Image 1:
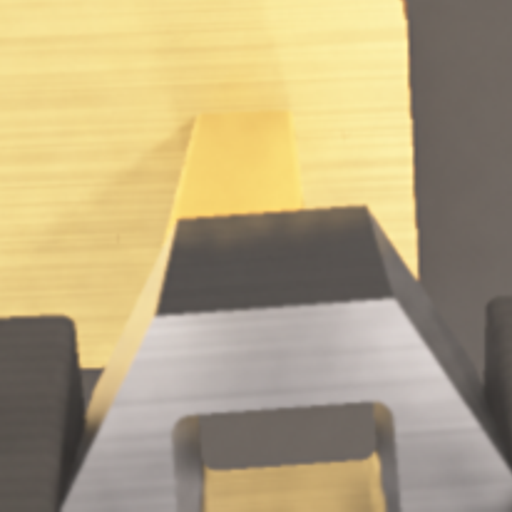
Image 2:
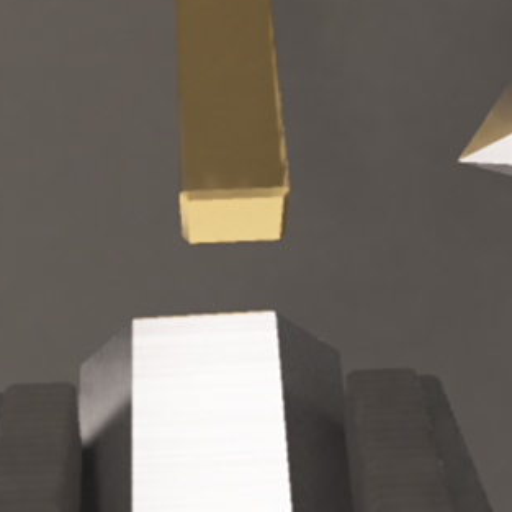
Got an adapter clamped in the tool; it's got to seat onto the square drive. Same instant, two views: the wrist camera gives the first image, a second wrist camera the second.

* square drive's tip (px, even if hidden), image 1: (238, 317)
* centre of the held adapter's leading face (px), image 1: (283, 376)
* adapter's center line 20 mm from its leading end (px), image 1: (287, 477)
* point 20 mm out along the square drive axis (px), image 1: (234, 393)
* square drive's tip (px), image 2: (234, 220)
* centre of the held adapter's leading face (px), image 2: (209, 355)
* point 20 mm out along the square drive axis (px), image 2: (244, 389)
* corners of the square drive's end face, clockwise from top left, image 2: (186, 201), (283, 197), (279, 239), (189, 242)
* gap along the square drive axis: 1.62 cm
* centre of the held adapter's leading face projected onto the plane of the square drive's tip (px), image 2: (204, 221)
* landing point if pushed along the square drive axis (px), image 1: (281, 316)
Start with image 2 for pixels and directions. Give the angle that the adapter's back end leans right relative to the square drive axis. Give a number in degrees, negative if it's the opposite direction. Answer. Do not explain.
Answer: 0
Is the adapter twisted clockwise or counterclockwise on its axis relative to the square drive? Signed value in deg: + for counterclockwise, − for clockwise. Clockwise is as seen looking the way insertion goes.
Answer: 2
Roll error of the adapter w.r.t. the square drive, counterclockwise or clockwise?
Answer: counterclockwise
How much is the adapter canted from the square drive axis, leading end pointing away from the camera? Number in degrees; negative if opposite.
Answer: 0
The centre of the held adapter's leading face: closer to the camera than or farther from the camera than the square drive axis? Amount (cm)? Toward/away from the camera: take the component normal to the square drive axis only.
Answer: closer, 0.02 cm
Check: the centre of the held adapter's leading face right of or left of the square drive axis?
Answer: left
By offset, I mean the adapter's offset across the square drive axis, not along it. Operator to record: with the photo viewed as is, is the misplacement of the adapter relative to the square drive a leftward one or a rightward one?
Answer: Leftward
